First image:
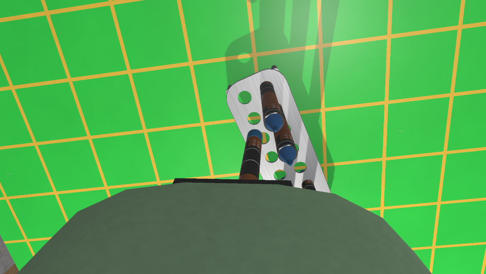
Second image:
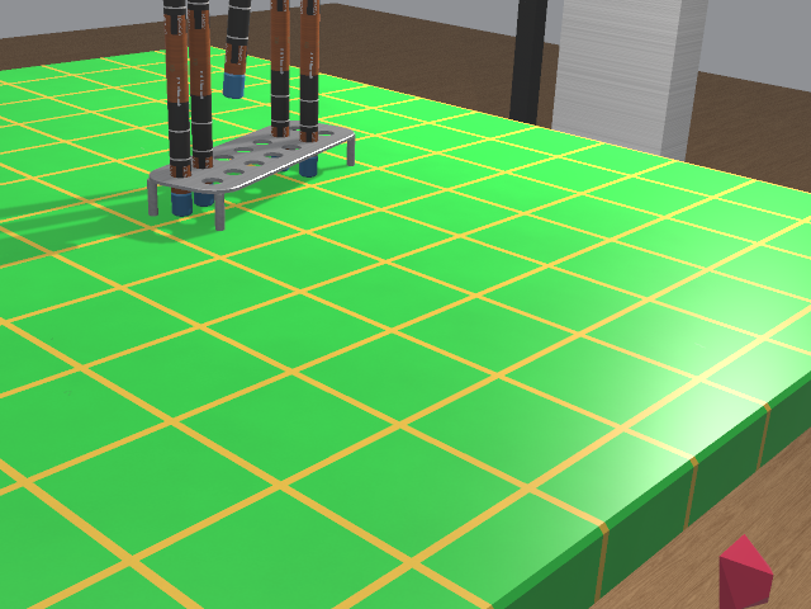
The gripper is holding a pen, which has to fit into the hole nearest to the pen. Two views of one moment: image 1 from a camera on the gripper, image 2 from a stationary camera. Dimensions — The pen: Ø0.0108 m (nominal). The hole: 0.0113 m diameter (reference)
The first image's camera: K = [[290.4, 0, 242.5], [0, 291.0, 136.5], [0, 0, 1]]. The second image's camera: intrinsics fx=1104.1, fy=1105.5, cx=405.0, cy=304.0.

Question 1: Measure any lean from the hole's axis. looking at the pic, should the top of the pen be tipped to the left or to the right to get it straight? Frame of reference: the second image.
left

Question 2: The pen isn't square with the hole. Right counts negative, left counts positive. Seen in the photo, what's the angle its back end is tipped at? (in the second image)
-5°

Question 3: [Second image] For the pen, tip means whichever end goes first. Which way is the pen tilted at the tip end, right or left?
Left
